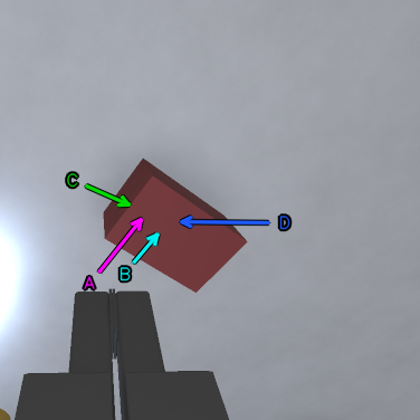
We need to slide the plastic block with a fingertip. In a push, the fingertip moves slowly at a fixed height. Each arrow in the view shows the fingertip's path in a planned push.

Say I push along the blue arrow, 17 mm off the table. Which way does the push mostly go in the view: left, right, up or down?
left

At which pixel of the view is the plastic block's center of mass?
(169, 225)

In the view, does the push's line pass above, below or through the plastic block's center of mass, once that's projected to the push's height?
Through it

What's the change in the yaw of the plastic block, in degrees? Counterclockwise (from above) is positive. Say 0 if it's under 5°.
0
